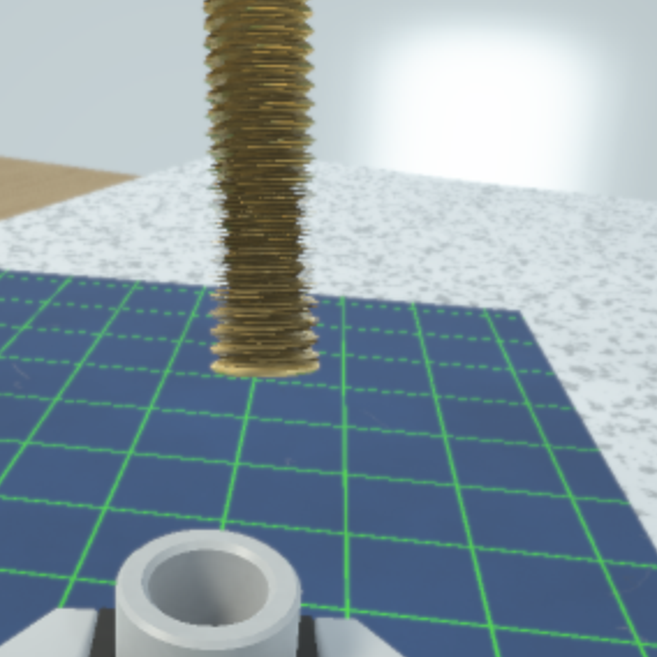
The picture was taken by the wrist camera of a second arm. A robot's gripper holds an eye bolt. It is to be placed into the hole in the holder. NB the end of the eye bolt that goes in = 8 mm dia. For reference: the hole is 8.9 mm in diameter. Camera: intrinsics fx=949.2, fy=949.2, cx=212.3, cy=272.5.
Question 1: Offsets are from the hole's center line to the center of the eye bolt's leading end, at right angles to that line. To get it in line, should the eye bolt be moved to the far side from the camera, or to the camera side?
To the camera side, 3.5 mm.
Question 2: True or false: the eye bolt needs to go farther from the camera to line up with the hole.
False
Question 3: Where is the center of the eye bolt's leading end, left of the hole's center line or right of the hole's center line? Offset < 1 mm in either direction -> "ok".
right
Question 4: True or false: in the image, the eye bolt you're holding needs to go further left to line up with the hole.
True
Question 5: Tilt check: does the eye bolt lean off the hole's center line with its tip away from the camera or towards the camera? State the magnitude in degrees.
towards, 17 degrees
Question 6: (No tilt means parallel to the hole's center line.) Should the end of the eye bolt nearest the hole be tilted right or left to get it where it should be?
left
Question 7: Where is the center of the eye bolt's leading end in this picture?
[265, 370]
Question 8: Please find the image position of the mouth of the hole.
[209, 580]
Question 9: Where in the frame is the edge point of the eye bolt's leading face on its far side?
[265, 363]
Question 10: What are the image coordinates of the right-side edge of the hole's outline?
[269, 584]
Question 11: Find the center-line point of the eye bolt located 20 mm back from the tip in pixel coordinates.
[259, 89]
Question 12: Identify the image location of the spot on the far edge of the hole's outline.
[212, 544]
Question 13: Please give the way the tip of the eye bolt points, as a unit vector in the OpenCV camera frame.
[0.02, 1.00, 0.03]
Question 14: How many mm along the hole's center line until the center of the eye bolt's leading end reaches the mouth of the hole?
15.6 mm
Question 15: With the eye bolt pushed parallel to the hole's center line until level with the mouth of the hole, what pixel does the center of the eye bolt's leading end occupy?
[253, 554]
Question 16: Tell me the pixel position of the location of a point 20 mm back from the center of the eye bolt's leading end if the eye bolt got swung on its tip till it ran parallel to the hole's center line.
[283, 88]
